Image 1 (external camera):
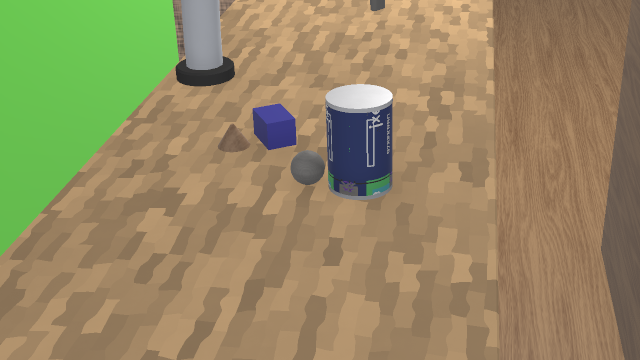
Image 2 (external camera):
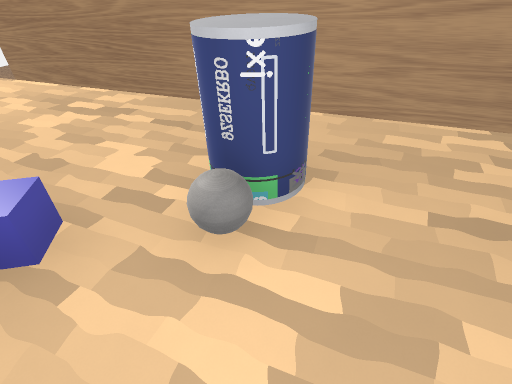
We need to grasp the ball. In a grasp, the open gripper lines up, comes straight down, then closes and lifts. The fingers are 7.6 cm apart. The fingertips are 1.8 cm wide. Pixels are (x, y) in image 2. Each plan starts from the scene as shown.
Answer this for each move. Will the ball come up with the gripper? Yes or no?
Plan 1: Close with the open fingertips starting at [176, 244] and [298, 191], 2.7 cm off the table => No
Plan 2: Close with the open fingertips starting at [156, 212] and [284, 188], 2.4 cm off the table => Yes
